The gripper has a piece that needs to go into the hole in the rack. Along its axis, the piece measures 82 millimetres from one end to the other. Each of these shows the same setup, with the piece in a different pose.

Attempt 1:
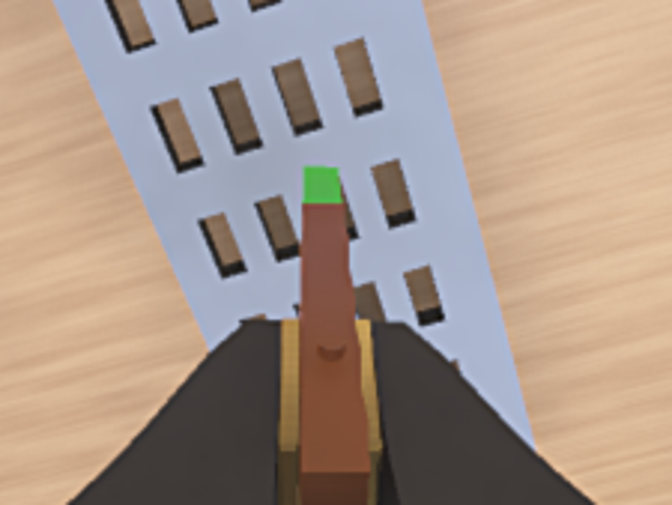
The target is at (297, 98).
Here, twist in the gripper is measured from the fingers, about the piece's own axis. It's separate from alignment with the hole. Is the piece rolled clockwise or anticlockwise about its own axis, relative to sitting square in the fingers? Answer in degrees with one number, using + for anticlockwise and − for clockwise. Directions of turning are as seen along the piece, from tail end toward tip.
0
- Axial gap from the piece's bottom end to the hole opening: 27.7 mm

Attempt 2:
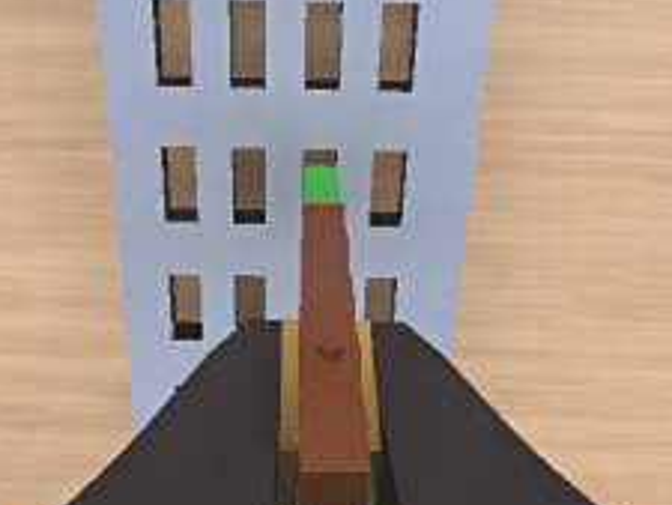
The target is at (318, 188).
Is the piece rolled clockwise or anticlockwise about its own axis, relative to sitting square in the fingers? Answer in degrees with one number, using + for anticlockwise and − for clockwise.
0
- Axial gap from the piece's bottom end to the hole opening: 7.6 mm

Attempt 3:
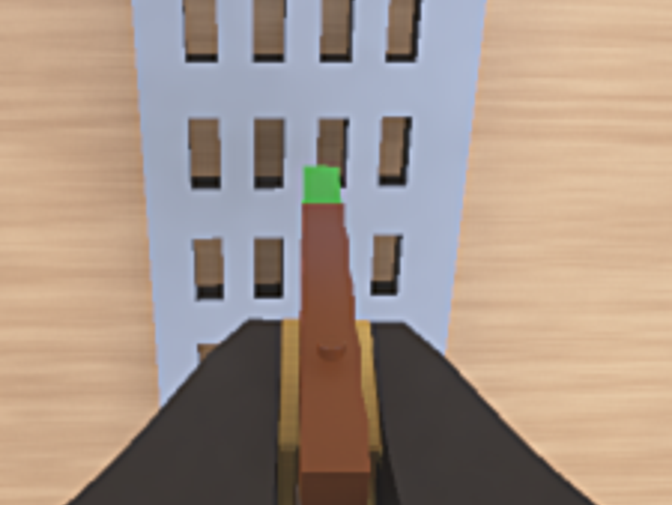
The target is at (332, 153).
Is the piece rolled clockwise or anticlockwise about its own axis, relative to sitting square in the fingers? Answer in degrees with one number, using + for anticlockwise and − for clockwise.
0
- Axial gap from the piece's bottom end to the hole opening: 24.8 mm

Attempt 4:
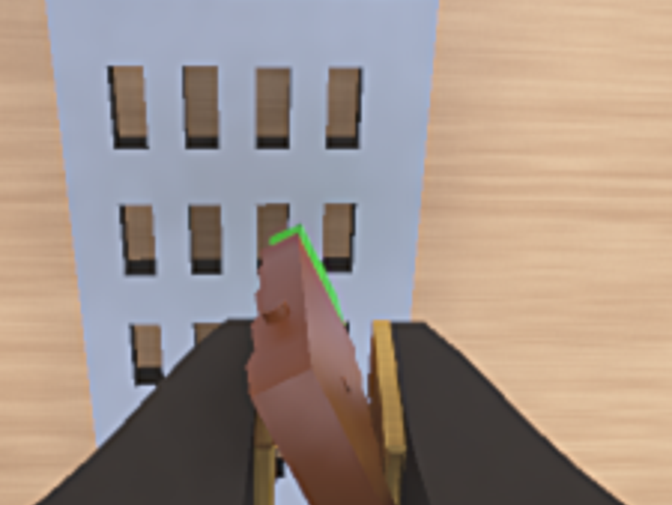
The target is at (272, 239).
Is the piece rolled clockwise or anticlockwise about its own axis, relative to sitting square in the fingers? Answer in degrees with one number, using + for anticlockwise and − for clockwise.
27
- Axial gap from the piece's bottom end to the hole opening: 11.4 mm

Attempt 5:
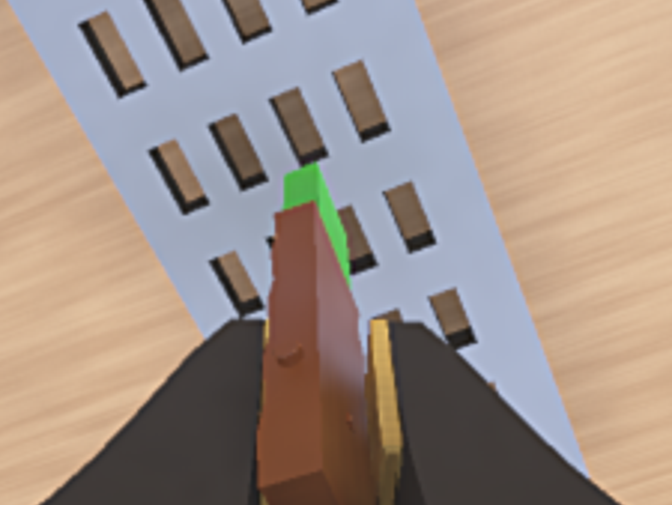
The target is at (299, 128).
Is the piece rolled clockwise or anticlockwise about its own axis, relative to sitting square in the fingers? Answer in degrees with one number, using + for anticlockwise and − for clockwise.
21
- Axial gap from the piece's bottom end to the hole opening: 17.3 mm

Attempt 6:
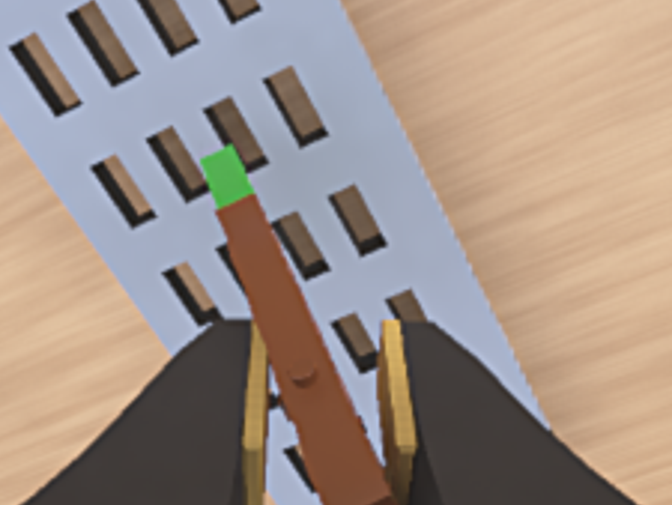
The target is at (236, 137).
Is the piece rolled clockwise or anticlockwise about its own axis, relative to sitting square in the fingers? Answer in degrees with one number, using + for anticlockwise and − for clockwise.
22
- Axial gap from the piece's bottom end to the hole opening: 17.9 mm
